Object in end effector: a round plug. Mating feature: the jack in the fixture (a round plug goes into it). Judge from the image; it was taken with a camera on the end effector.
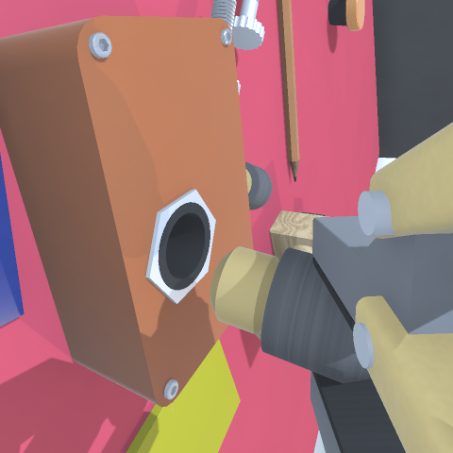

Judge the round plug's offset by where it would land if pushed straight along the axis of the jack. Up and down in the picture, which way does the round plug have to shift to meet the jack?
Up

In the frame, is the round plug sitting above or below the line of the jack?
Below

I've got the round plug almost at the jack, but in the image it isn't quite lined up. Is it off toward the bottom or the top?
bottom

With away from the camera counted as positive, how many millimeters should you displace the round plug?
4.7 mm

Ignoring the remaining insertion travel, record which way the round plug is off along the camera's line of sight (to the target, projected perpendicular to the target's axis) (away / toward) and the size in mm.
Toward, 4.7 mm

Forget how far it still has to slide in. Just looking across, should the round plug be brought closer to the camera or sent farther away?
farther away

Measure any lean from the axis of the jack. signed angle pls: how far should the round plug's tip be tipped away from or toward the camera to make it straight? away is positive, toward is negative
+8°

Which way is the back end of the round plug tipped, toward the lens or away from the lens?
Away from the lens

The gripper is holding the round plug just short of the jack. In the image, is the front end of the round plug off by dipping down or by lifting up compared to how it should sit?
up
